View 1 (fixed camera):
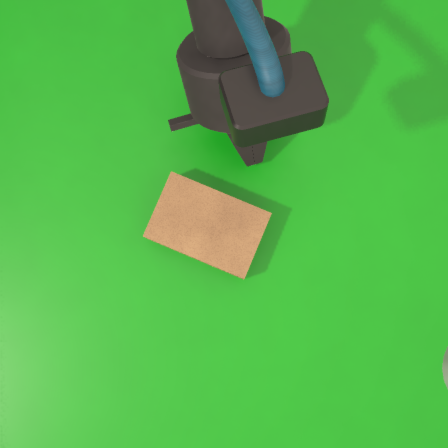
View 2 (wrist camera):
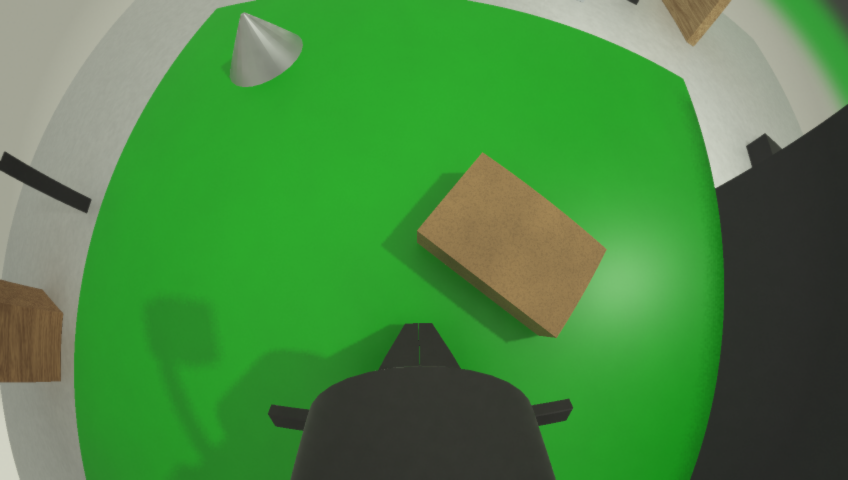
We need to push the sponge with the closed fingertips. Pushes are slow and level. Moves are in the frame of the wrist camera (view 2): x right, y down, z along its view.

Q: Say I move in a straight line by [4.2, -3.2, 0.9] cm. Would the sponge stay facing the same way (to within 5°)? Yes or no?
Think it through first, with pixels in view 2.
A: The push goes from [418, 326] to [493, 265].
In view 2, it goes mostly right.
The center of mass is at [513, 246].
The push's line passes through the center of mass.
Pushing right, through the center of mass, slides it with almost no turn.
Answer: Yes
